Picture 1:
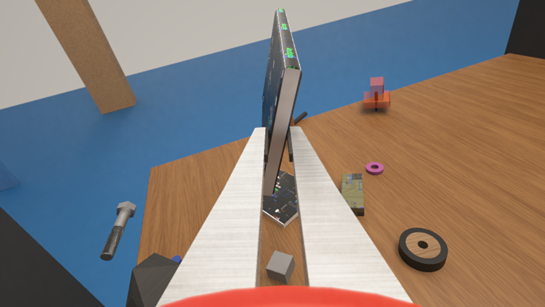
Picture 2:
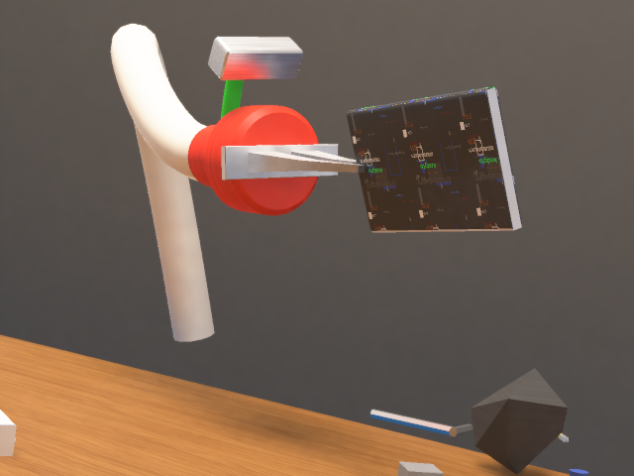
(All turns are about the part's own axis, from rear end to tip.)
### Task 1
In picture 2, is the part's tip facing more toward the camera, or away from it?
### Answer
toward
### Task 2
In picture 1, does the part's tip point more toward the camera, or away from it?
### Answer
away
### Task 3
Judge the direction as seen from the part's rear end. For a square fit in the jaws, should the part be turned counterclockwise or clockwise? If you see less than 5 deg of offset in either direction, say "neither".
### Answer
counterclockwise
